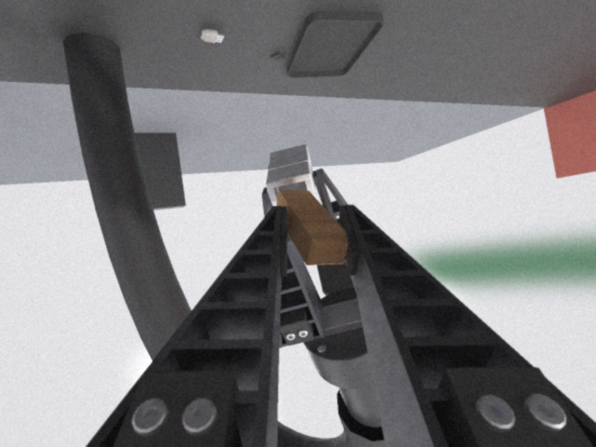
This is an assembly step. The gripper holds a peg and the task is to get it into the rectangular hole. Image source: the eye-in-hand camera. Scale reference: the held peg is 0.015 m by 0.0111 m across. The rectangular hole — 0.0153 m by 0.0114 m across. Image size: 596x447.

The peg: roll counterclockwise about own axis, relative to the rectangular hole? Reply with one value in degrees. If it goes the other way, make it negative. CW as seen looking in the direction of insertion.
-24.4
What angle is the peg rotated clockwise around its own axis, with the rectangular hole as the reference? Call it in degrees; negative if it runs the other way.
24.4
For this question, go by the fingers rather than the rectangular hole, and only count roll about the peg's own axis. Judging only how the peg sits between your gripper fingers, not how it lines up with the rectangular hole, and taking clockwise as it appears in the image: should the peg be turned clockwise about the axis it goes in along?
No
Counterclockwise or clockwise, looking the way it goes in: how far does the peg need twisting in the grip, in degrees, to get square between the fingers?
counterclockwise, 10.3 degrees
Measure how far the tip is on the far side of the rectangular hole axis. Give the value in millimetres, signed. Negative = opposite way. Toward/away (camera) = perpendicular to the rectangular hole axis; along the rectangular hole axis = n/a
0.0
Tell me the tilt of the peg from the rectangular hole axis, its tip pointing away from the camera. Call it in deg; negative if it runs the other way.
4.9
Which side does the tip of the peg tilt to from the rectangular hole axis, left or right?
Left
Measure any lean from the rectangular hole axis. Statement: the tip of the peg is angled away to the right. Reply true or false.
false
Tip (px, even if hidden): [291, 200]
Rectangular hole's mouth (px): [292, 194]
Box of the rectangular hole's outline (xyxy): [273, 181, 310, 208]
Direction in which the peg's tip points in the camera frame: [-0.29, -0.46, 0.84]
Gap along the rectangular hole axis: 5.1 mm
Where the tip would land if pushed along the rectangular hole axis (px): [291, 194]
